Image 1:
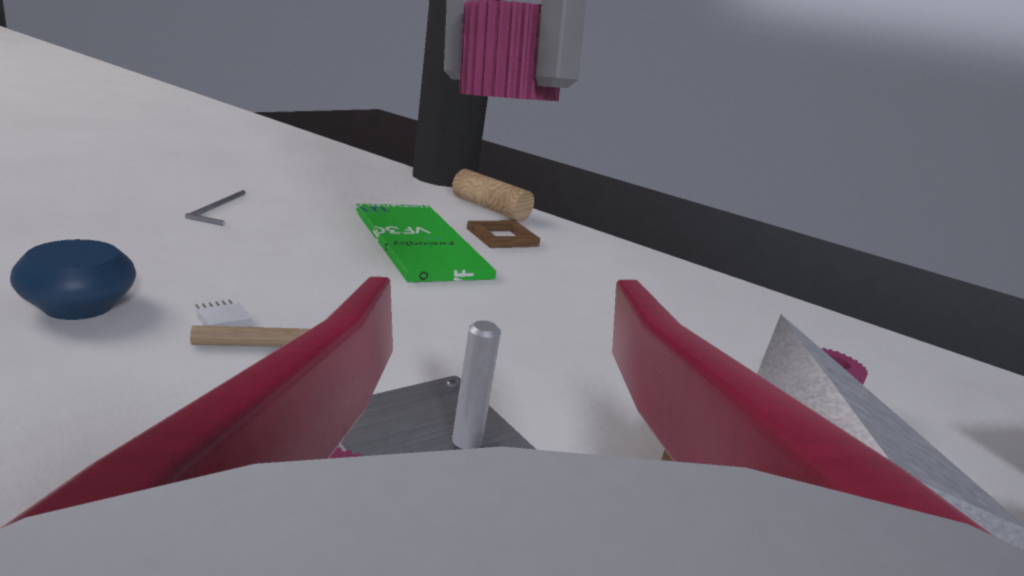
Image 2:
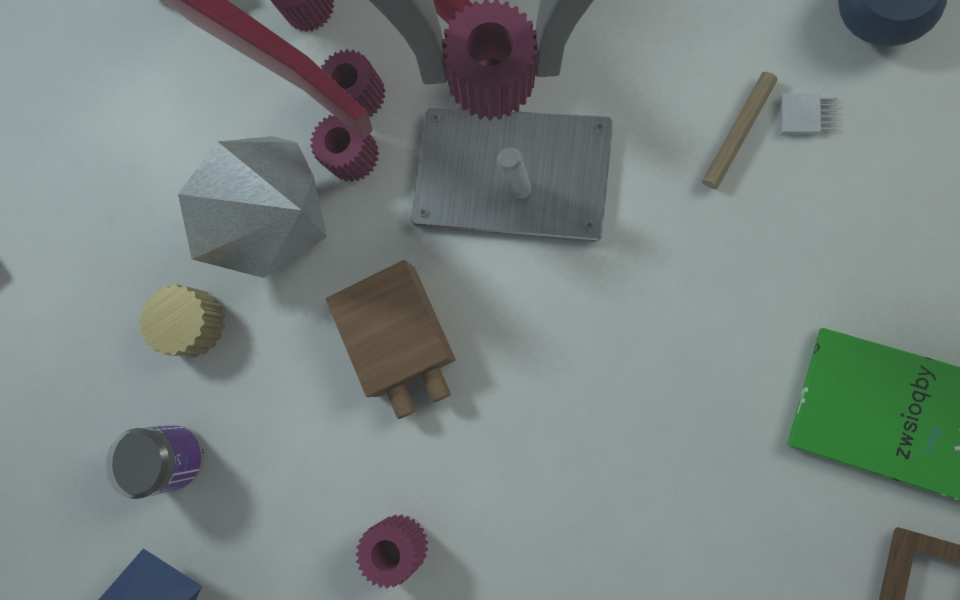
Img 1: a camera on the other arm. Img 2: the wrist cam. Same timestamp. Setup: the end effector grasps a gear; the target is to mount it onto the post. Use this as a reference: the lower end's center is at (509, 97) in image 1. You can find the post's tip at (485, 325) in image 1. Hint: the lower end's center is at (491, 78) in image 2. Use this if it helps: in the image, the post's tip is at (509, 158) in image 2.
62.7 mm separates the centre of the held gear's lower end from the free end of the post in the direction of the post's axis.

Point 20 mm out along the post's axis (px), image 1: (496, 260)
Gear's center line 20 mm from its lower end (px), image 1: (515, 9)
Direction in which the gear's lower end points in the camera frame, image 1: [-0.08, 0.95, 0.30]
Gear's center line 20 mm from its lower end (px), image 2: (489, 44)
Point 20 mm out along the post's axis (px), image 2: (502, 139)
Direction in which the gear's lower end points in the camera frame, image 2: [0.03, 0.12, 0.99]
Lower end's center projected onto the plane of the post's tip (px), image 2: (515, 152)
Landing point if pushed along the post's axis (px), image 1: (474, 323)

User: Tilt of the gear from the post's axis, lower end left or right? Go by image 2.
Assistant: Left

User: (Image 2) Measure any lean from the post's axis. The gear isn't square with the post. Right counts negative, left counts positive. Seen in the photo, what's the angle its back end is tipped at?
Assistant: -7°

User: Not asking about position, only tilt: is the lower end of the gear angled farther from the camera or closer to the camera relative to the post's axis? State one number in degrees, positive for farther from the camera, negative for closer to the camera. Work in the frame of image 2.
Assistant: 3

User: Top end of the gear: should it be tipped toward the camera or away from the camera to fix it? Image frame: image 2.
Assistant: away

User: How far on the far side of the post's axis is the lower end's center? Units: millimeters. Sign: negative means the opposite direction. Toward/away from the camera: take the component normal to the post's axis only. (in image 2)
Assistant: 1.1
